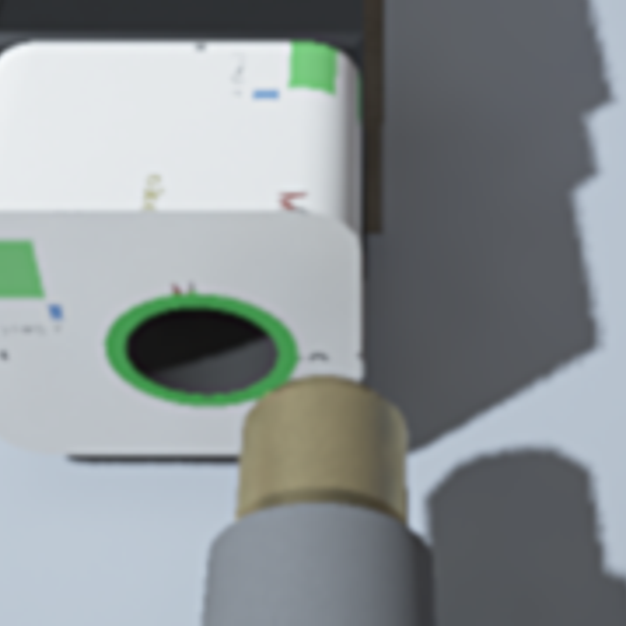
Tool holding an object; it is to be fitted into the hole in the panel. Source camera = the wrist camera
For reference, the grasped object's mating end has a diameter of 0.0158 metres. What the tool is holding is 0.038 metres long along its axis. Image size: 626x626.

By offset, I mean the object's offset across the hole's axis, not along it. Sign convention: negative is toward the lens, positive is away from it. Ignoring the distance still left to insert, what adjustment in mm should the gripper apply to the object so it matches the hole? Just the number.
6.1
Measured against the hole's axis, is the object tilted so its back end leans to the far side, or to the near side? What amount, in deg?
0°
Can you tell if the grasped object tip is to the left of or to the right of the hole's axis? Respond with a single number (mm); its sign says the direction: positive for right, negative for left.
12.9
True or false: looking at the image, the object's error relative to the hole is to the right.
True
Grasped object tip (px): (324, 406)
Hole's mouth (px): (201, 352)
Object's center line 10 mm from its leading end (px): (321, 514)
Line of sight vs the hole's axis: 58°
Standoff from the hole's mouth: 8.6 mm
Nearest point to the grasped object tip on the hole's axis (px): (192, 433)
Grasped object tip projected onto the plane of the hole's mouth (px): (326, 325)
